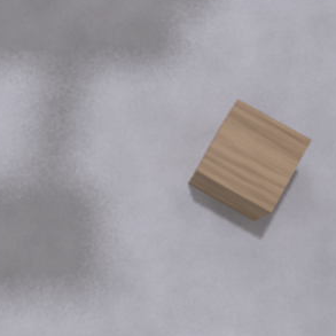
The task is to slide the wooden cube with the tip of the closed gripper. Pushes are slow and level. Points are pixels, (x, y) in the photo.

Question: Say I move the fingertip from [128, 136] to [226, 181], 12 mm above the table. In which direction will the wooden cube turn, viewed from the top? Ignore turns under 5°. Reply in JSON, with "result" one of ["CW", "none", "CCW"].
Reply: {"result": "CCW"}
